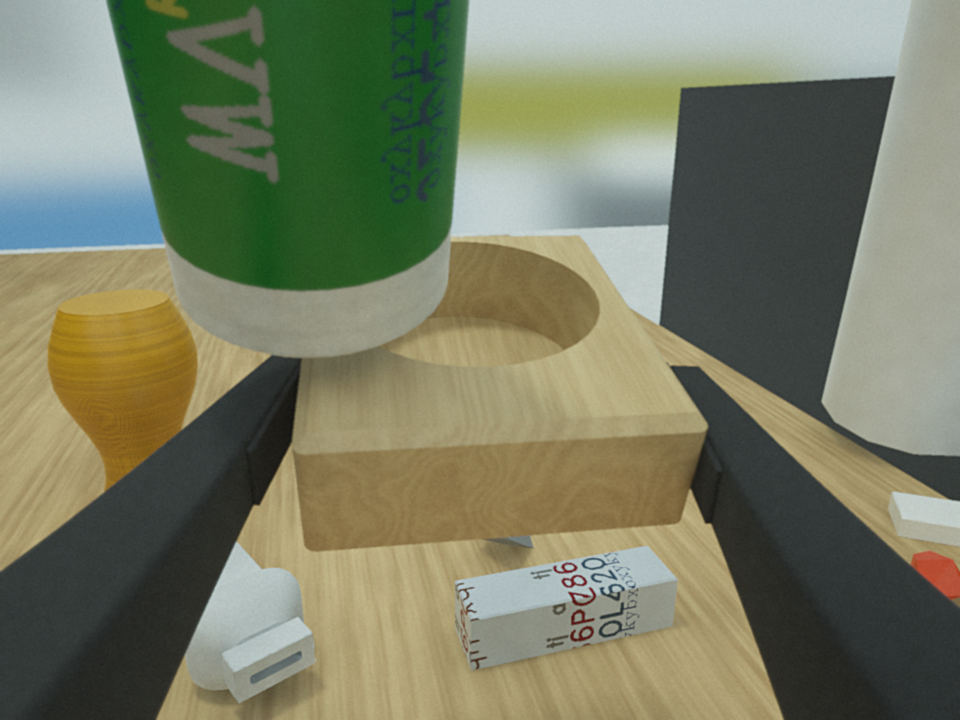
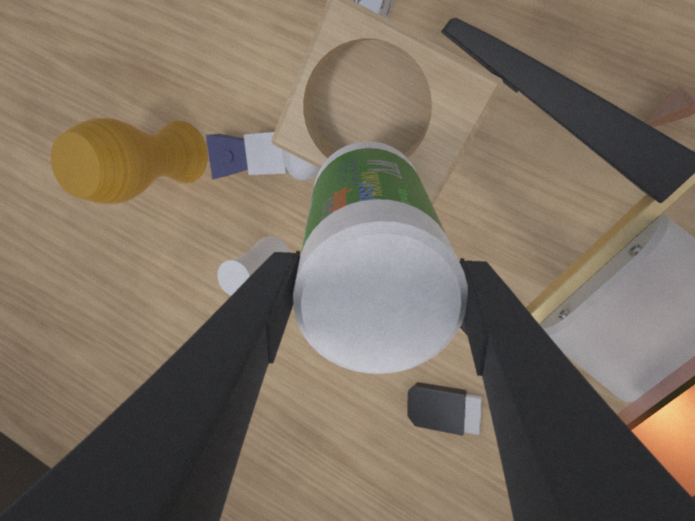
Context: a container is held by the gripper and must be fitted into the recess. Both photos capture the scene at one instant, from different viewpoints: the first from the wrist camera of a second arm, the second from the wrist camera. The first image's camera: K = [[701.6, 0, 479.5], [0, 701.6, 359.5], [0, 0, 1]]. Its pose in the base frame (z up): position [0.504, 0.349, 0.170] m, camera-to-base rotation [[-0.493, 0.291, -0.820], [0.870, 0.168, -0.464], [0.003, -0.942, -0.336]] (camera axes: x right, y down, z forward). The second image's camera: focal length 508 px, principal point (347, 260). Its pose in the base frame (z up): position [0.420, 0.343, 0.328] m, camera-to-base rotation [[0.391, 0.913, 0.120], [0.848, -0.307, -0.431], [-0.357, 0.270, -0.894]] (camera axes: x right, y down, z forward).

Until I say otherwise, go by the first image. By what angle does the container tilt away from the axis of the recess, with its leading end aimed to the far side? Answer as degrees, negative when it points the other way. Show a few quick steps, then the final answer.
If it were straight, the container would be seen about 64° from end-on
It's seen about 55° from end-on
Its back end leans 64 - 55 = 9° to the near side, so its leading end points to the far side
Answer: 9

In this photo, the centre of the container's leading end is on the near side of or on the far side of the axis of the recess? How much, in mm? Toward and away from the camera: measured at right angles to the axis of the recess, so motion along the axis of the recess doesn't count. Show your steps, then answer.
Leading end at (317, 279), recess at (468, 294)
Gap along the axis ≈ 10.9 mm
Pushed straight in, it lands at (322, 339)
Its miss has a component of 44.4 px to the near side
Scale that way ≈ 2.8 px/mm
Offset = 44.4 / 2.8 = 15.9 mm
Answer: 15.9 mm to the near side

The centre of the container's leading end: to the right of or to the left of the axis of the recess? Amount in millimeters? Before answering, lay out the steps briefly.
Leading end at (317, 279), recess at (468, 294)
Gap along the axis ≈ 10.9 mm
Pushed straight in, it lands at (322, 339)
Its miss has a component of 146.6 px left
Scale that way ≈ 5.73 px/mm
Offset = 146.6 / 5.73 = 25.6 mm
Answer: 25.6 mm left

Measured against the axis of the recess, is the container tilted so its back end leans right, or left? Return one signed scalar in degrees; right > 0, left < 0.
2
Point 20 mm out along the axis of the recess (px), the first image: (473, 190)
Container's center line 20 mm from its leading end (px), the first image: (308, 160)
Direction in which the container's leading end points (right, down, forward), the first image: [-0.09, 0.74, 0.66]
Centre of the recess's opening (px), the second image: (366, 108)
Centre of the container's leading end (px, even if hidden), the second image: (366, 193)
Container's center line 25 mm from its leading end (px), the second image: (369, 216)
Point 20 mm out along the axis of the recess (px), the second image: (359, 114)
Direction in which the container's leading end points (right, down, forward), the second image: [0.00, -0.42, 0.91]
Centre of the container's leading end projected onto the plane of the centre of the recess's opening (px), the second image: (369, 186)
